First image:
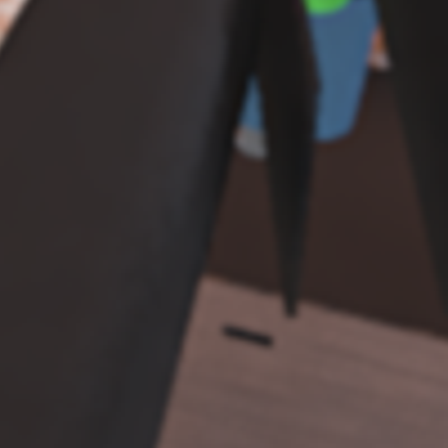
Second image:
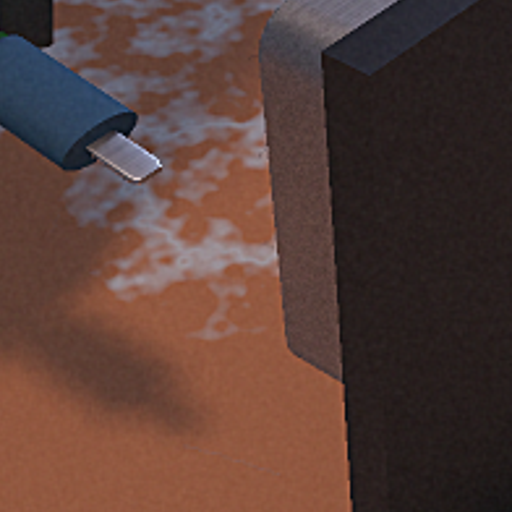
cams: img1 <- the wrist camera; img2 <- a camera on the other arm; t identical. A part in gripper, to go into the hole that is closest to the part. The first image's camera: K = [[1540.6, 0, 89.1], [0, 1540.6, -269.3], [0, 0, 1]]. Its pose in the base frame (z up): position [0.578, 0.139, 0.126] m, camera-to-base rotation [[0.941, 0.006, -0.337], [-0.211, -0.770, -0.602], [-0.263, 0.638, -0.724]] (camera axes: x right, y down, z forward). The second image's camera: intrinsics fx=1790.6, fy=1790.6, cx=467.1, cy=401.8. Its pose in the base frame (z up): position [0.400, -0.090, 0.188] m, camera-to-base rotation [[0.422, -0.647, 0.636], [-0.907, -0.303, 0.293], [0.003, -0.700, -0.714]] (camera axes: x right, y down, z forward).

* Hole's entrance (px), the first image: (247, 335)
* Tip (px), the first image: (266, 153)
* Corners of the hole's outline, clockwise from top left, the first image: (222, 322), (275, 336), (272, 348), (219, 334)
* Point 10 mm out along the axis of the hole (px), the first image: (256, 286)
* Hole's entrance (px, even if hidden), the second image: (348, 274)
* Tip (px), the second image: (150, 175)
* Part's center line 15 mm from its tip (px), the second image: (69, 120)
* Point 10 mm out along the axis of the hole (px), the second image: (286, 240)
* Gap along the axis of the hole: 32.4 mm
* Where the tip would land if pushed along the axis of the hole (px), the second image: (341, 282)
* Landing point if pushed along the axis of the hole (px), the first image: (236, 329)

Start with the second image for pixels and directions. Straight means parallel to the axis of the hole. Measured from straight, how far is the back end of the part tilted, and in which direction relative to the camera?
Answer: 5°, toward the camera

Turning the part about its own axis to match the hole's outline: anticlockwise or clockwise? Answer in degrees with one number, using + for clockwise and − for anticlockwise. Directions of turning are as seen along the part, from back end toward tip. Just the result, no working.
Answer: 0

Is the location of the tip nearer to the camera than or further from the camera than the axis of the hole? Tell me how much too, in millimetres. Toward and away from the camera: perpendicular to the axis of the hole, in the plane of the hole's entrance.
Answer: 0.5 mm nearer

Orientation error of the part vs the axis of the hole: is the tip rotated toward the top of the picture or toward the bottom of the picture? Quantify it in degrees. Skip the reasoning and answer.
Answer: 4° down

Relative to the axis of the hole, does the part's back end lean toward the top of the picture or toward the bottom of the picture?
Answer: Up
